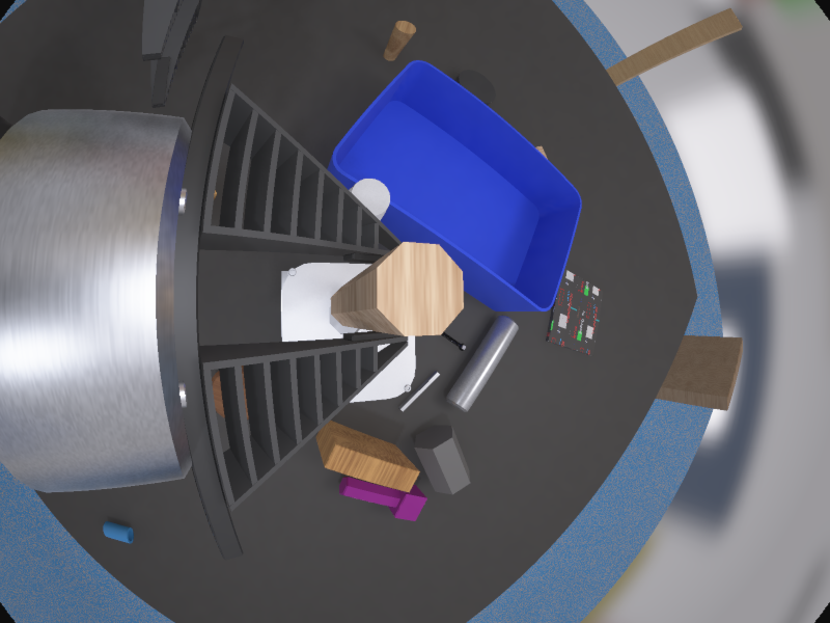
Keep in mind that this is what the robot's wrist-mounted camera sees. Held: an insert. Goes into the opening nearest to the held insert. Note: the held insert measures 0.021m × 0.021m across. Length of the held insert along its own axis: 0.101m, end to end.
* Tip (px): (350, 305)
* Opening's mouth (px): (348, 315)
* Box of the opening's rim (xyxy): [329, 296, 366, 334]
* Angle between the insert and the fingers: 66°
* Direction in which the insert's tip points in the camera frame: [-0.36, 0.02, 0.93]
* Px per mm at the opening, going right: 1.7
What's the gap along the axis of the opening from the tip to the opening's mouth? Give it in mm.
Unclear when looking along the axis: about 0 to 15 mm. A side view would settle it.
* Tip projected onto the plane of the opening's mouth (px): (346, 306)
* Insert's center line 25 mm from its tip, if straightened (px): (360, 304)
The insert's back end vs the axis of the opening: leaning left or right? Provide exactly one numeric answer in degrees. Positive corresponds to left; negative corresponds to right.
2
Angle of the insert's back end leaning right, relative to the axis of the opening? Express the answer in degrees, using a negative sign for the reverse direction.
-2
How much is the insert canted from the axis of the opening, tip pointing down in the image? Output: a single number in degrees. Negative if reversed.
1
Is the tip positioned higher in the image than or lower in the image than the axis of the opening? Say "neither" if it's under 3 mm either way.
Higher
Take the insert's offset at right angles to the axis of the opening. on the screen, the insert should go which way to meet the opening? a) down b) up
a
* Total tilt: 2°
